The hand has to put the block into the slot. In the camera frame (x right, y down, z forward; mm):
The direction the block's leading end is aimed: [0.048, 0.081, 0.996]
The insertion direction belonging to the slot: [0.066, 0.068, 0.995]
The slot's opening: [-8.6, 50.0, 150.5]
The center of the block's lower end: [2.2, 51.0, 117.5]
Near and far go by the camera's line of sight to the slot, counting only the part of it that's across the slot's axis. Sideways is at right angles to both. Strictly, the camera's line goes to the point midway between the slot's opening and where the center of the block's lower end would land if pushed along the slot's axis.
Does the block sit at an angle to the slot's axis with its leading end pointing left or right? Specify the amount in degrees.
1° left
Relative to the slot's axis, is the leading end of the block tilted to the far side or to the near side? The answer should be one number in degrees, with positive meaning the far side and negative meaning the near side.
1
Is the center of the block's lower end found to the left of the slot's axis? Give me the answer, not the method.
no
